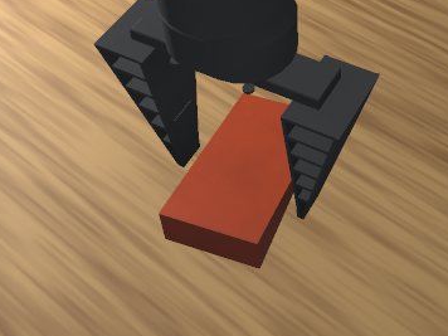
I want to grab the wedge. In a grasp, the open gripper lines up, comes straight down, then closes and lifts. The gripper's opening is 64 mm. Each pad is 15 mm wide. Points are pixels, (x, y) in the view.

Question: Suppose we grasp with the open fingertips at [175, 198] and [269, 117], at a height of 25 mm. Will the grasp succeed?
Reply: No
